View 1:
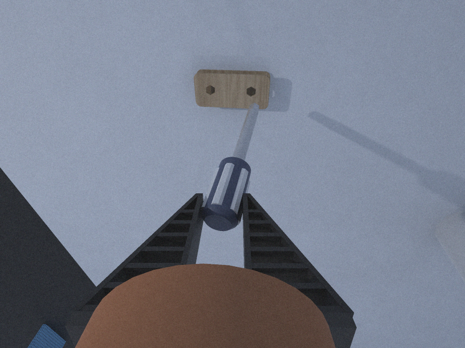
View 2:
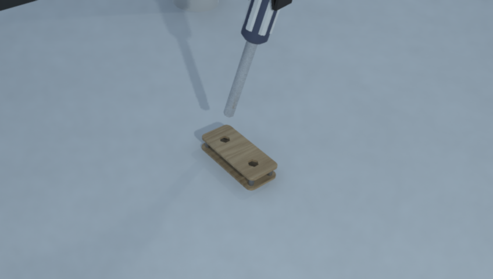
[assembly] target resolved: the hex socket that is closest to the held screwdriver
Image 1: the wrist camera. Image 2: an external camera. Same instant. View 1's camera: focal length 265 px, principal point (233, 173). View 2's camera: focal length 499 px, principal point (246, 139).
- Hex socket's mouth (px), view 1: (251, 91)
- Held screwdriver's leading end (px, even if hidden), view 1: (254, 107)
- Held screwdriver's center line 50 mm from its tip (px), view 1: (243, 143)
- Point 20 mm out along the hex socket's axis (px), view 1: (249, 99)
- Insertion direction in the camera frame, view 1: [0.12, -0.59, 0.80]
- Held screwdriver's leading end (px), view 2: (228, 114)
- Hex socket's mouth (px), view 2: (224, 139)
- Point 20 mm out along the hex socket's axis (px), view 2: (226, 121)
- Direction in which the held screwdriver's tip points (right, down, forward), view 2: [-0.28, 0.76, 0.58]
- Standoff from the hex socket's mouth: 21.4 mm
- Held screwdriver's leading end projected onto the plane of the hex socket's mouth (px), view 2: (226, 134)
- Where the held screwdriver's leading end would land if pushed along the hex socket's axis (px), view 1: (255, 98)
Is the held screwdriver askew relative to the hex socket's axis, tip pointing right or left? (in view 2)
Left
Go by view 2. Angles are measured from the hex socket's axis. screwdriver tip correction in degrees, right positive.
12
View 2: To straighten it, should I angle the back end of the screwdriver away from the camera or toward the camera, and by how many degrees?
Toward the camera, 2 degrees
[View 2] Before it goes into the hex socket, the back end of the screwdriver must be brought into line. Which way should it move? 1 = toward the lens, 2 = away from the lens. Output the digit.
1
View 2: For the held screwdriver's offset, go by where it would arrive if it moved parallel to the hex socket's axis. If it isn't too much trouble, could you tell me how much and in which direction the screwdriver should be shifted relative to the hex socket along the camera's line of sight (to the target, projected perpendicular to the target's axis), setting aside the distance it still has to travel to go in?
7.4 mm toward the camera
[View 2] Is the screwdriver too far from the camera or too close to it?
Too far from the camera, by 7.4 mm.
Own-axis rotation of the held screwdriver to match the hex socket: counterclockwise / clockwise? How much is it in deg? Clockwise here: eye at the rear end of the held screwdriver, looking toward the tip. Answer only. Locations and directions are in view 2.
Clockwise, 1°
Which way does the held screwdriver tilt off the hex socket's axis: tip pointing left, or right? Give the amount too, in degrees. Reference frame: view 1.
Right, 5°
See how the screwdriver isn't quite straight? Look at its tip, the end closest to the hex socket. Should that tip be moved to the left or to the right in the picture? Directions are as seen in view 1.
Left
